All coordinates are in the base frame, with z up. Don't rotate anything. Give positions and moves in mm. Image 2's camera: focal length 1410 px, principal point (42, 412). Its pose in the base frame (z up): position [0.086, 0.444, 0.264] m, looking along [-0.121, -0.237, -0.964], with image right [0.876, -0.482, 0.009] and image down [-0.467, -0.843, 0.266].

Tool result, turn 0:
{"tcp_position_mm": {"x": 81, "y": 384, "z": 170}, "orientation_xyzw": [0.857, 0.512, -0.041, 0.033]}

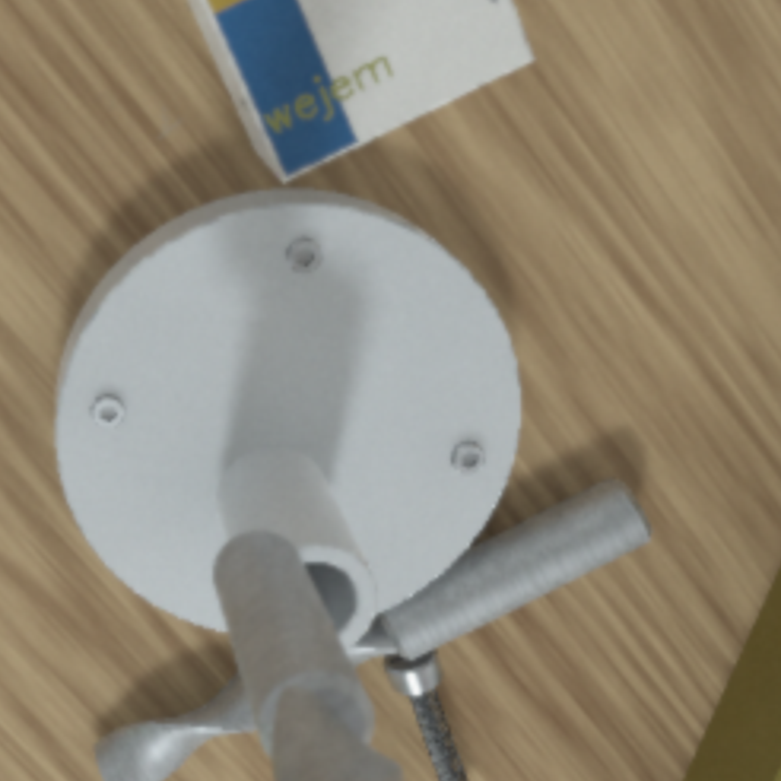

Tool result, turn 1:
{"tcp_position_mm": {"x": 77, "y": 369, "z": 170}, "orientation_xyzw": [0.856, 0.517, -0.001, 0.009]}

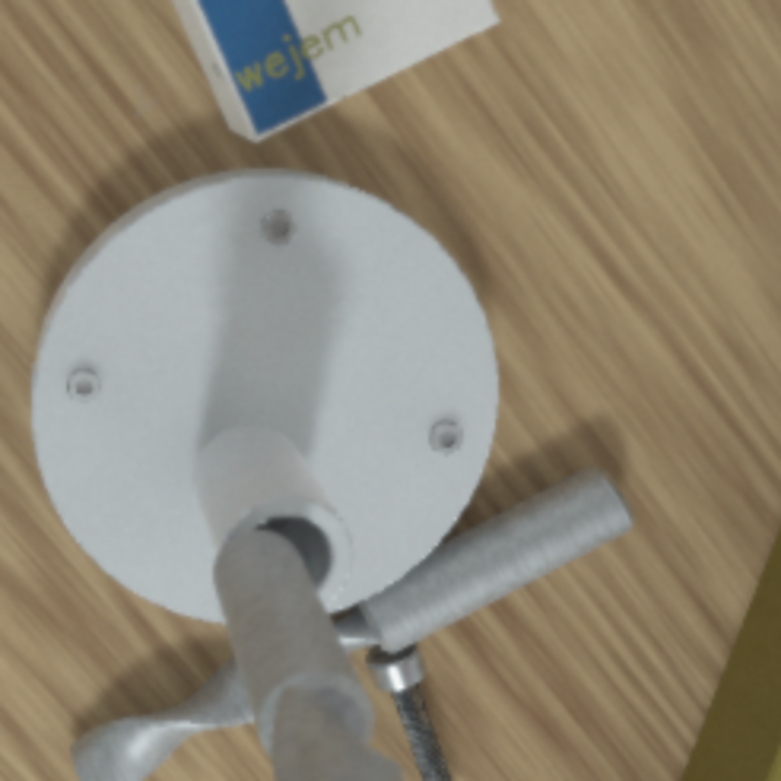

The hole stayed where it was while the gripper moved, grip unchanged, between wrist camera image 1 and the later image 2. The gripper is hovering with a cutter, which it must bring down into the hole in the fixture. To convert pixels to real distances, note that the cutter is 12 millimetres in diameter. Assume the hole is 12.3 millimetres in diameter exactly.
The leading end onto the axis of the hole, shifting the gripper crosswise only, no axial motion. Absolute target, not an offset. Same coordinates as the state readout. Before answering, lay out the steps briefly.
Now at {"x": 77, "y": 369, "z": 170}
Move by {"x": 4, "y": -1, "z": 0}
x: 77 + 4 = 81
y: 369 - 1 = 368
z: 170 + 0 = 170
So: {"x": 81, "y": 368, "z": 170}

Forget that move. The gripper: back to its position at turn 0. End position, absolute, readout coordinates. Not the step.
{"x": 81, "y": 384, "z": 170}
